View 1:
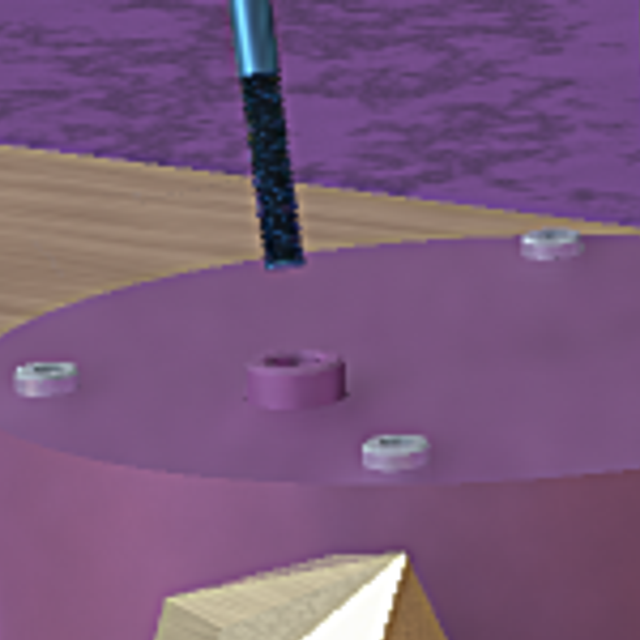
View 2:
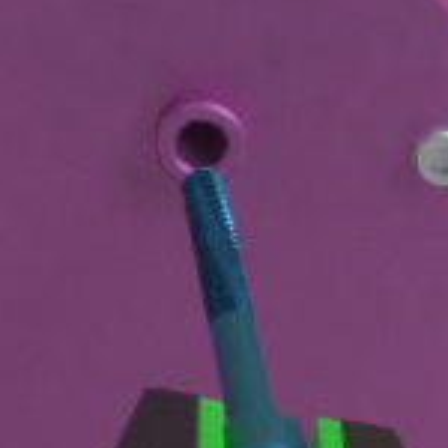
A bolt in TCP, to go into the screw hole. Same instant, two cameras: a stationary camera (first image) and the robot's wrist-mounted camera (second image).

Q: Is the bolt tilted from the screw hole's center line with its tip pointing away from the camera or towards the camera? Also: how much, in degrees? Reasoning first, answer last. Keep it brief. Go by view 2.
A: Tip at (201, 182)
20 mm back along its center line: (237, 352)
If it were straight, that would be at (200, 291)
The difference has a component of 68.3 px away from the camera
At about 11.03 px/mm, that's 68.3 / 11.03 = 6.2 mm
Its tail end leans asin(6.2 / 20) = 18° that way, so its tip points towards the camera
So: Towards, 18°
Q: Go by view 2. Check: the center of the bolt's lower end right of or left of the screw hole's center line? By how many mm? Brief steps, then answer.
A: Tip at (201, 182), screw hole at (200, 146)
Gap along the axis ≈ 8.4 mm
Pushed straight in, it lands at (201, 144)
Its miss has a component of 1.2 px right
Scale that way ≈ 10.36 px/mm
Offset = 1.2 / 10.36 = 0.1 mm
So: Right, 0.1 mm
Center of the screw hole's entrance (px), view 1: (294, 358)
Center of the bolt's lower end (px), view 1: (285, 267)
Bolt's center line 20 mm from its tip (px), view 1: (255, 45)
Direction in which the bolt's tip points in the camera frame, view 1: [0.13, 0.99, 0.01]
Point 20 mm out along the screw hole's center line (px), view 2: (199, 245)
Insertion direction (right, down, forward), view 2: [0.00, -0.24, 0.97]
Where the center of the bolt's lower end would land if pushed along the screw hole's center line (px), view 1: (291, 359)
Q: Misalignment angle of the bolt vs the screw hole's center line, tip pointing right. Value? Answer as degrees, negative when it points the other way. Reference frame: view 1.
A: 4
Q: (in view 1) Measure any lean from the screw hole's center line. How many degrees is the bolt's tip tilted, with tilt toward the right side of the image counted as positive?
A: 4°
